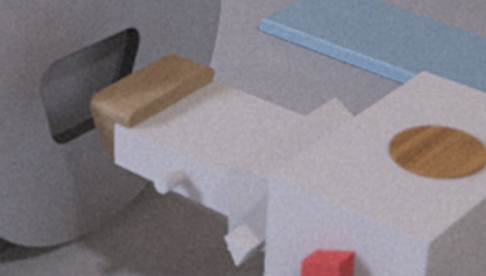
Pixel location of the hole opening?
(90, 88)
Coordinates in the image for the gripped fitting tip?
(131, 106)
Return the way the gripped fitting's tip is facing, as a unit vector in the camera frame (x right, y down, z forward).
[-0.75, -0.33, 0.58]
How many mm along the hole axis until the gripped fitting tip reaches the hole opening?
10.9 mm
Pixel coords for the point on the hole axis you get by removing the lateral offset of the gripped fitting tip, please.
(137, 109)
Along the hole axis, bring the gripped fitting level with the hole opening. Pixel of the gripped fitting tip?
(84, 85)
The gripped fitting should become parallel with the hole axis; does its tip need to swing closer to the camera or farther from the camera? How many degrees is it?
2° closer
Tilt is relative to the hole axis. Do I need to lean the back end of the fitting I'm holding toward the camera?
No.
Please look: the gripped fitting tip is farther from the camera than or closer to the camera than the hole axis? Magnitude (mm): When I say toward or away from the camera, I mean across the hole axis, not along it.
2.1 mm closer
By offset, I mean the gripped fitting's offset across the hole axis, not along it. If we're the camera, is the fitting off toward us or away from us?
toward us
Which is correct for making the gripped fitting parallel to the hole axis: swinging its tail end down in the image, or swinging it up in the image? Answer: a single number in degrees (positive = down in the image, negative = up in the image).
1
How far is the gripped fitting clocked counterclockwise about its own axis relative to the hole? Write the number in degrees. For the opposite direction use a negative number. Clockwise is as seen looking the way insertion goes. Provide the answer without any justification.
3
